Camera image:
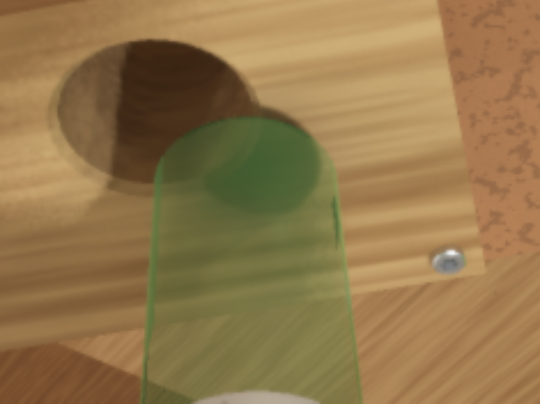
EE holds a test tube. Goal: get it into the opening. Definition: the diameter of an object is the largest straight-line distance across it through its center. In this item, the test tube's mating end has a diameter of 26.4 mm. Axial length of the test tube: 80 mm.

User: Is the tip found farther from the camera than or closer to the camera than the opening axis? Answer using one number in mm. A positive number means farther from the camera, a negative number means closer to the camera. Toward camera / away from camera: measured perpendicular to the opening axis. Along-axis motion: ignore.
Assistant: 6.9
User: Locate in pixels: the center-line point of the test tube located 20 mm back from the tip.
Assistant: (248, 305)
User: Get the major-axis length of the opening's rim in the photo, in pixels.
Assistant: 195
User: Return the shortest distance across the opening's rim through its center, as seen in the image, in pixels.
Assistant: 144
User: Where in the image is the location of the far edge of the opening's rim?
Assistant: (155, 191)
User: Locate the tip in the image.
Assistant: (245, 179)
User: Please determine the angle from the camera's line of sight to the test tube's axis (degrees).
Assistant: 48.6
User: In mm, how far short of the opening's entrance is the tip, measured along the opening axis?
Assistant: 4.2 mm
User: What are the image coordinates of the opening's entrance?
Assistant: (154, 121)
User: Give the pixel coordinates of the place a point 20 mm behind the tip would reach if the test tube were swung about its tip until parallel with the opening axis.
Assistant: (248, 305)
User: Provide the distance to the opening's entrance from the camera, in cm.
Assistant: 17.1 cm
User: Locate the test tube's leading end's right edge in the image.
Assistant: (326, 179)
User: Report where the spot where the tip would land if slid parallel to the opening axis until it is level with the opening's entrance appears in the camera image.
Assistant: (244, 156)
